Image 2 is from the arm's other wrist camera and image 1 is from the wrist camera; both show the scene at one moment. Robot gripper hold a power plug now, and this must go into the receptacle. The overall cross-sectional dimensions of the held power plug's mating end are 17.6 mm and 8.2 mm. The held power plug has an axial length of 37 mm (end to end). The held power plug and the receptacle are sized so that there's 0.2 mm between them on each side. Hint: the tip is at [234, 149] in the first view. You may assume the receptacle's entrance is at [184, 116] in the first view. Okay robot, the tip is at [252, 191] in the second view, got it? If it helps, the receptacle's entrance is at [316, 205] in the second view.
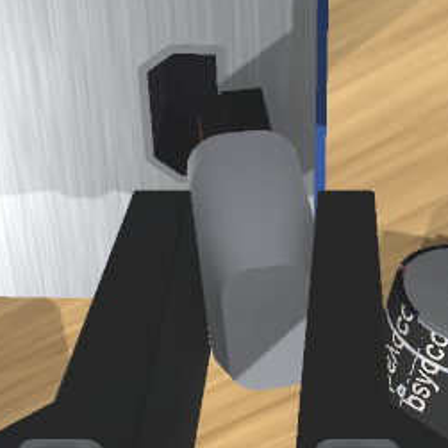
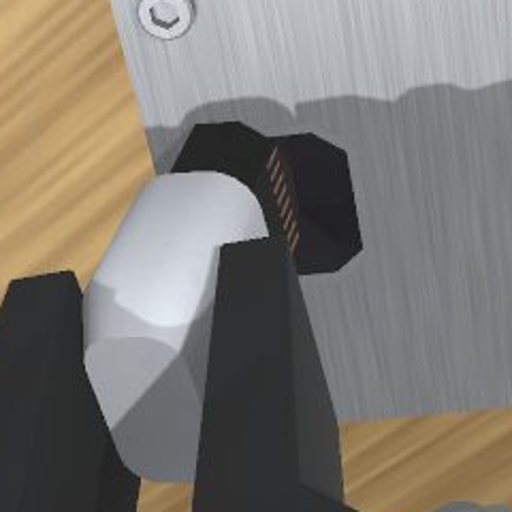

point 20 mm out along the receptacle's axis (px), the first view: [169, 205]
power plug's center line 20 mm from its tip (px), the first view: [252, 239]
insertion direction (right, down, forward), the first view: [-0.05, -0.66, 0.75]
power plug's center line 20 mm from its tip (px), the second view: [202, 302]
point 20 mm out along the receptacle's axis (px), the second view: [305, 313]
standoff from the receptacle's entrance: 1.8 mm
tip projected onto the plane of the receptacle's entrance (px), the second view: [253, 183]
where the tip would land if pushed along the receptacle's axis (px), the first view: [235, 142]

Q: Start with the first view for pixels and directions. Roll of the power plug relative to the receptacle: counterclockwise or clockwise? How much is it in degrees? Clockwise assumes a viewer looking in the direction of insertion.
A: 3 deg counterclockwise

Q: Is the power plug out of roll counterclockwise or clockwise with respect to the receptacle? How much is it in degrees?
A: 3 deg counterclockwise

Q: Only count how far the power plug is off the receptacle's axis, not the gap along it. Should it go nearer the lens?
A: Yes

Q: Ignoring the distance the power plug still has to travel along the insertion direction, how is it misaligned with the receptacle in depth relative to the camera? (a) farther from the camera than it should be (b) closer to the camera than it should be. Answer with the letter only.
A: a

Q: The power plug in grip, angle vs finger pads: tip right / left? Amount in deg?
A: 12 deg left

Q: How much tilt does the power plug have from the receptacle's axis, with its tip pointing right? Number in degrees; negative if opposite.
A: -9

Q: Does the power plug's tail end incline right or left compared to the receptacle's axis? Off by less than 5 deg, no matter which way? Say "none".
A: right

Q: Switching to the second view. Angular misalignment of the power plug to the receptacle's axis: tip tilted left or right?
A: right

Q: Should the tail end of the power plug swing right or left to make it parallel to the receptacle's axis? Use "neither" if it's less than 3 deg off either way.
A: right

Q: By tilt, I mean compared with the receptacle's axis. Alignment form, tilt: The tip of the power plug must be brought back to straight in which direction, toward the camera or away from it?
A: The tip must be brought back 3° away from the camera.

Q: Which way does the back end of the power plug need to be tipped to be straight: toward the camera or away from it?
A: The back end needs to be tipped toward the camera.
